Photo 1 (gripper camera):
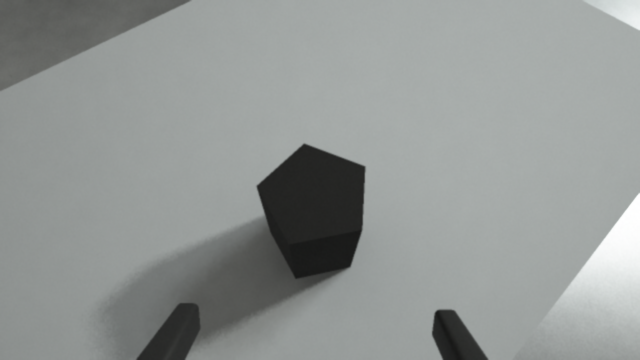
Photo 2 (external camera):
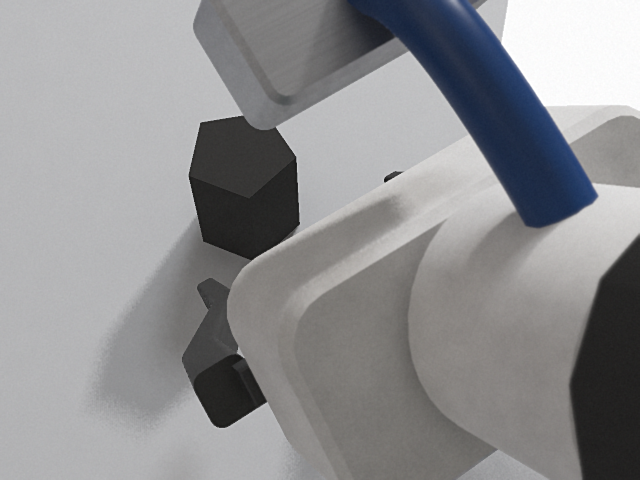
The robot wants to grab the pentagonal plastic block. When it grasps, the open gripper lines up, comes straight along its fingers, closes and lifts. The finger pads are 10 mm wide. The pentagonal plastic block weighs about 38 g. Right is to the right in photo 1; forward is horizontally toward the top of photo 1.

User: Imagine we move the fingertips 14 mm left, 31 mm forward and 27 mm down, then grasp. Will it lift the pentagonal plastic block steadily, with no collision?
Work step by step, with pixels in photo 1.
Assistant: Open fingertips: (195, 244) and (366, 249)
Their height above the table: 11 mm
Way in: clear.
The fingers overlap it by 19 mm from their tips.
Width at the pads: 28 mm
Once gripped, the pads press on it about 20° from head-on.
Weight: about 38 g
Center of mass: (315, 217)
The pads can hold that.
Answer: Yes

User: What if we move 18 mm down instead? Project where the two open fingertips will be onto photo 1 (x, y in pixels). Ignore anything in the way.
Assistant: (214, 325) and (417, 330)

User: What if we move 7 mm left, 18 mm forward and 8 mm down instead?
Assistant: (193, 266) and (398, 271)

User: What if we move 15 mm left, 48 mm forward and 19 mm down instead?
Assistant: (196, 200) and (365, 204)

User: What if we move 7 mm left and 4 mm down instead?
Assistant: (179, 319) and (405, 325)

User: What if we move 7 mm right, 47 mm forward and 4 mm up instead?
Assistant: (238, 173) and (435, 178)

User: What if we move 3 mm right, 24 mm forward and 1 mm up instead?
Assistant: (219, 239) and (432, 244)

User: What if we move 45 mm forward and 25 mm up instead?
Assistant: (201, 143) and (433, 149)
